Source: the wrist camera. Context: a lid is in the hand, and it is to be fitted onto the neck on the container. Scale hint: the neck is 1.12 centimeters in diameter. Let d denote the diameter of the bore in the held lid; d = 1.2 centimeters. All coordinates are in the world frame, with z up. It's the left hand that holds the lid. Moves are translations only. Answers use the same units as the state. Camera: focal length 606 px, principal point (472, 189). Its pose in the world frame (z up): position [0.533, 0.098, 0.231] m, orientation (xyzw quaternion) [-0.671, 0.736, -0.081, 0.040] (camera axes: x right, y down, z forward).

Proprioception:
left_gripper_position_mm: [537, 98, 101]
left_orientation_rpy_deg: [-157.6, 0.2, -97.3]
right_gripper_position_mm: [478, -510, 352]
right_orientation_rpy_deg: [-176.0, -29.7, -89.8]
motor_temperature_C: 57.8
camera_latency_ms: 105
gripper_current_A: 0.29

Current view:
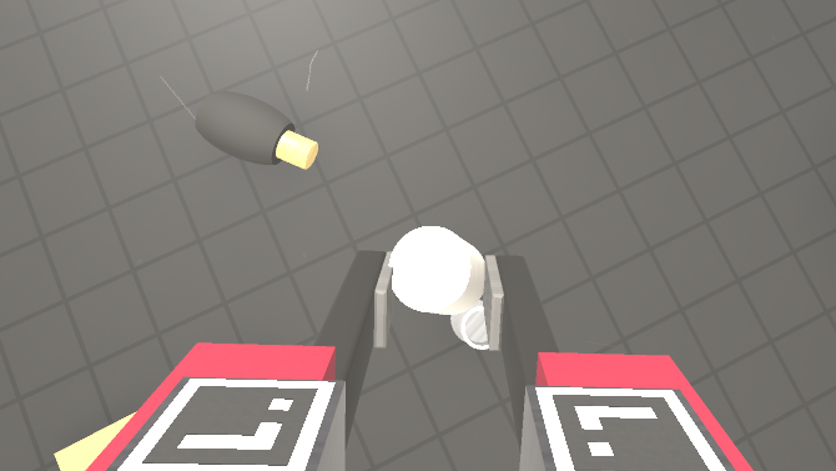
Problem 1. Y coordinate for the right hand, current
-510 mm
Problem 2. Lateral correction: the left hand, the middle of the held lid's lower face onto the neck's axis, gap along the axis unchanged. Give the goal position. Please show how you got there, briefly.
Now at [537, 98, 101]
Move by [-13, -8, 0]
x: 537 - 13 = 524
y: 98 - 8 = 90
z: 101 + 0 = 101
Answer: [524, 90, 101]
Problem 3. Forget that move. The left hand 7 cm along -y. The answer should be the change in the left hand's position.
[0, -70, 0]
